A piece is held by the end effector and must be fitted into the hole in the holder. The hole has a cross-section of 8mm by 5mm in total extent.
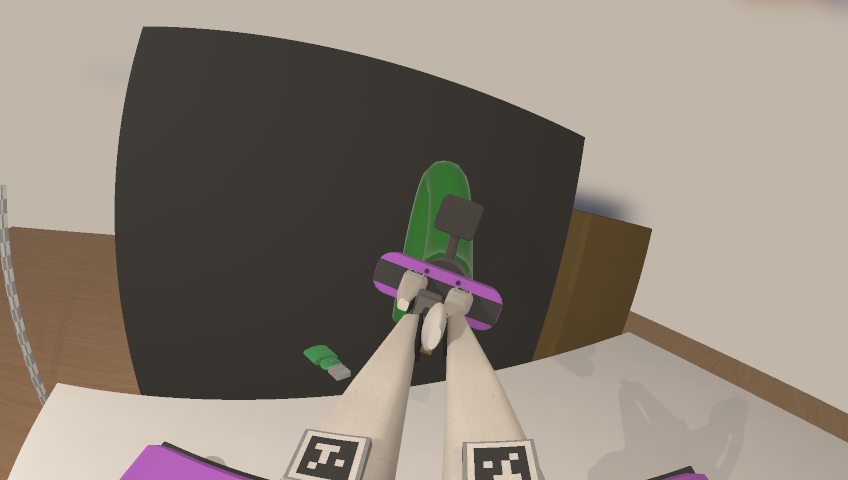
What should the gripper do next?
Move the piece 6 mm left and 17 mm toward the bottom of the picture. Then slide it straight in.
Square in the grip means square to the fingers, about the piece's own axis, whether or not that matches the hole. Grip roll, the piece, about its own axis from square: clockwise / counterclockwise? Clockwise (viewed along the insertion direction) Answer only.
clockwise
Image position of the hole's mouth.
(425,312)
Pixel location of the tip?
(433,311)
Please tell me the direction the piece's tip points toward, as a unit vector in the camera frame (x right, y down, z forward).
[0.02, -0.01, 1.00]
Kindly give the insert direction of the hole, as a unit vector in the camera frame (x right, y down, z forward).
[0.03, -0.03, 1.00]
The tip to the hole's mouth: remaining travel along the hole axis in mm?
Unclear from nearly end-on: about 54 to 79 mm. A look from the side would settle it.
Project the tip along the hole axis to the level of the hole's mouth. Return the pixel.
(433,289)
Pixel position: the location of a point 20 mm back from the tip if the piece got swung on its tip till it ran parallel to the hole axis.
(432,321)
